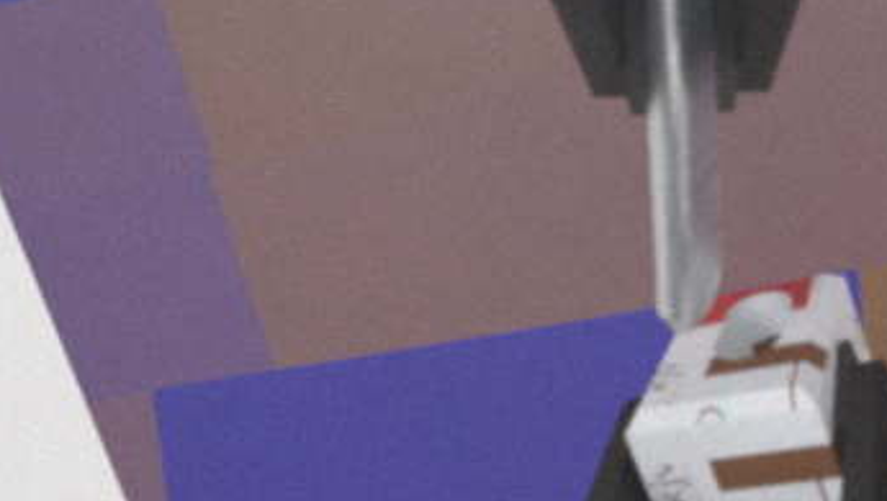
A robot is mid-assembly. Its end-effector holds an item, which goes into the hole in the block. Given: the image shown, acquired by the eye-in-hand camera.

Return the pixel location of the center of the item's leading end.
(691, 317)
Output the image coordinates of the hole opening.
(753, 324)
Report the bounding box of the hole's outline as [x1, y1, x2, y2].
[713, 292, 791, 359]
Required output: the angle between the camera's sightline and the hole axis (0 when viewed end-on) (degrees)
63.8 deg
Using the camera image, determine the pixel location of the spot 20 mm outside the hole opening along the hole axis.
(711, 206)
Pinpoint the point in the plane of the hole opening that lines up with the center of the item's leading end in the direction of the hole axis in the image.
(709, 366)
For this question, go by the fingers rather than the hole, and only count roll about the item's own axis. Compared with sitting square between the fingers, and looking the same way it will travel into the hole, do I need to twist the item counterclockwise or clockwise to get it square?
counterclockwise
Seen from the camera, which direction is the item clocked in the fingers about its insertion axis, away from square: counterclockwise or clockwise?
clockwise
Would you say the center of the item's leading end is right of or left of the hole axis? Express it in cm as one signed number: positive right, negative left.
-0.82
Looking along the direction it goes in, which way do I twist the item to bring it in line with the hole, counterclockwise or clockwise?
Twist it 9.0° counterclockwise.
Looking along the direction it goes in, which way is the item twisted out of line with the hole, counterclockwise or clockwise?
It's twisted 9.0° clockwise out of line.
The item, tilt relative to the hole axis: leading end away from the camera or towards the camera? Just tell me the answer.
away
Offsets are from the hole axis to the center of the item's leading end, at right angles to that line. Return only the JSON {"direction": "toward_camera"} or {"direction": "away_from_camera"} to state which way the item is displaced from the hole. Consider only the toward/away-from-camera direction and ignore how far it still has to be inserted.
{"direction": "toward_camera"}
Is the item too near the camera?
Yes
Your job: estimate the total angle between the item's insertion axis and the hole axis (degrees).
18.9 deg
